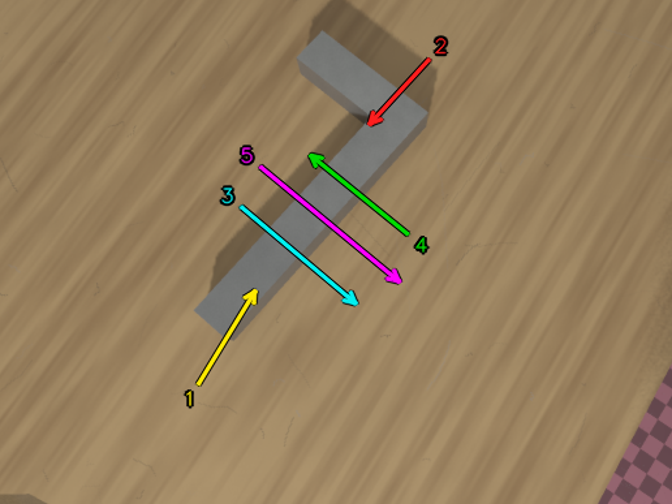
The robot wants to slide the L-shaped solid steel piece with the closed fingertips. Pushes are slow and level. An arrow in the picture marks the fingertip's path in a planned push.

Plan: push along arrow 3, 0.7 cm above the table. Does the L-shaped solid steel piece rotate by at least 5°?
Yes
